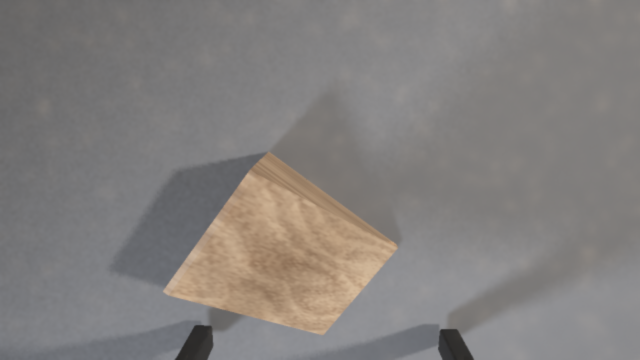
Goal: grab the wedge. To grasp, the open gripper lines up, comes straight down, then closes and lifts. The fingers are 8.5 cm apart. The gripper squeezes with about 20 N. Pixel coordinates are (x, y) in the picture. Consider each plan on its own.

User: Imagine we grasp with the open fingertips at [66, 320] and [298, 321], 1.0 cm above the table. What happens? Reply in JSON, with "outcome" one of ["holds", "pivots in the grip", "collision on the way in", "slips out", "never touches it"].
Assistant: {"outcome": "collision on the way in"}

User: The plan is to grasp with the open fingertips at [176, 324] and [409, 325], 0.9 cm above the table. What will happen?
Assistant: It slips out of the fingers as they lift.

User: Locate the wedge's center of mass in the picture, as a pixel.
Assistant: [275, 245]
